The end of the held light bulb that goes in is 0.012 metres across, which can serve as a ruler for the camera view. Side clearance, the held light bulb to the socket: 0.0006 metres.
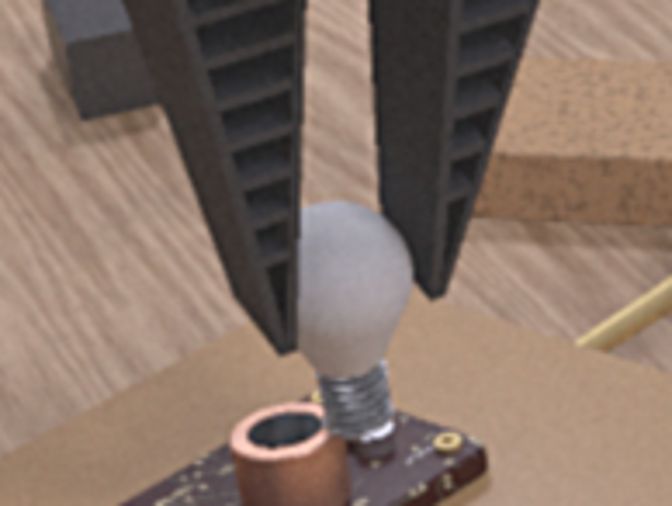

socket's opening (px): (285, 429)
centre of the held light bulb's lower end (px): (359, 422)
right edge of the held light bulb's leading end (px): (393, 415)
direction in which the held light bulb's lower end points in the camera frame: [0.10, 0.93, 0.35]
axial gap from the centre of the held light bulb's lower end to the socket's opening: 0 mm
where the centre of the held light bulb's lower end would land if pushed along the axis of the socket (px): (359, 423)

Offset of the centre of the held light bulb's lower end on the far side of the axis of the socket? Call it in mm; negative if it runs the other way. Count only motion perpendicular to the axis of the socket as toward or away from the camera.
-3

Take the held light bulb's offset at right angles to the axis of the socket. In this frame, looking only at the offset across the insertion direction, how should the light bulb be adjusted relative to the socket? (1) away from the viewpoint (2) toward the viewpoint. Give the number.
1

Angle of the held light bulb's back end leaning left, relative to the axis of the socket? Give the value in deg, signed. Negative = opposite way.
0

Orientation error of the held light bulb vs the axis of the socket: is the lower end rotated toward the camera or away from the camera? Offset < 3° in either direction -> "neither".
neither
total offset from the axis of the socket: 13 mm
